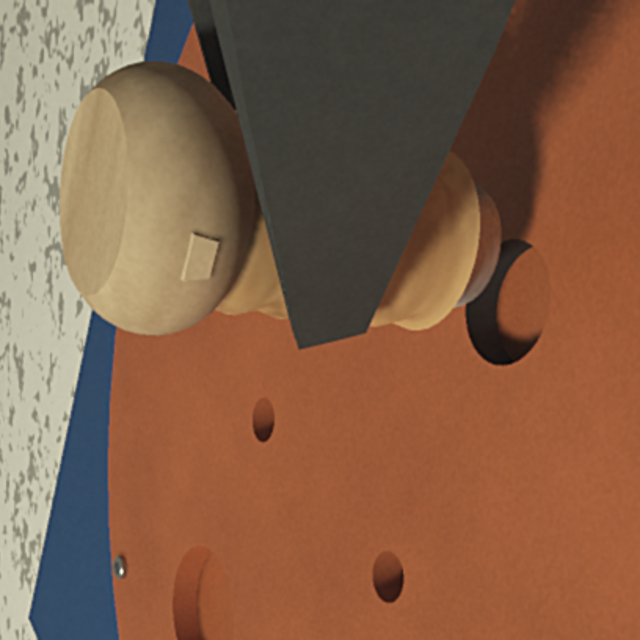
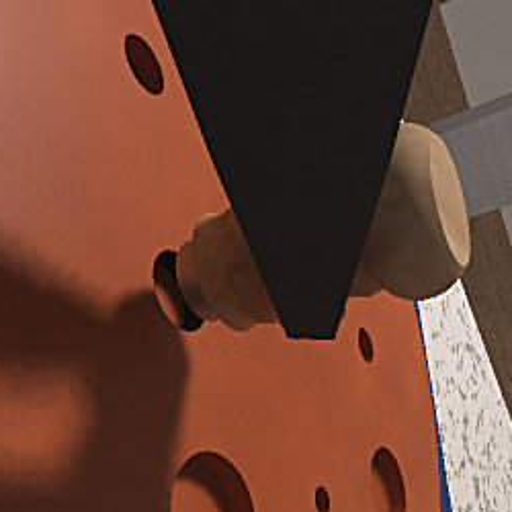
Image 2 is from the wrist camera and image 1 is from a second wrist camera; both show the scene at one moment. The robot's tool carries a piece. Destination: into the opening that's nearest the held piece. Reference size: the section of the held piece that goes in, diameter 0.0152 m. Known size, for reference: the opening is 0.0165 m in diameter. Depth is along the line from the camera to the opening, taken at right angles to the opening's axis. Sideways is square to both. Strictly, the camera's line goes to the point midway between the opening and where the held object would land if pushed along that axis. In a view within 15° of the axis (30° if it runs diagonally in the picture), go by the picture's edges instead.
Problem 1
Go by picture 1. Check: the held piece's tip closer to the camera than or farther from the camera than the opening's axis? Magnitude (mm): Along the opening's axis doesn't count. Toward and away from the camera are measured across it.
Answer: 0 mm
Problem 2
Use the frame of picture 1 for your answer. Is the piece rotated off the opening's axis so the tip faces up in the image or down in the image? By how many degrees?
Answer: 1 deg up
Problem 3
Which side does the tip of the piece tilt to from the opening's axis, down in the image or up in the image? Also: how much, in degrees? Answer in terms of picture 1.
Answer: 1 deg up
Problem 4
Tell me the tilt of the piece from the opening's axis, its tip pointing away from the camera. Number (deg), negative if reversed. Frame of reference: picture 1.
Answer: -1
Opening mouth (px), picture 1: (506, 303)
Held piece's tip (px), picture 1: (463, 246)
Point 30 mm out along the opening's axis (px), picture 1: (317, 280)
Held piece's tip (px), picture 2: (200, 282)
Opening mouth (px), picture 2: (180, 291)
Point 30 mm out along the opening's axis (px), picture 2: (310, 246)
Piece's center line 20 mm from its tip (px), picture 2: (292, 253)
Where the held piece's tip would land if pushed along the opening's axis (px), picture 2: (162, 295)
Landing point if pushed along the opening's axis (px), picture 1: (515, 254)
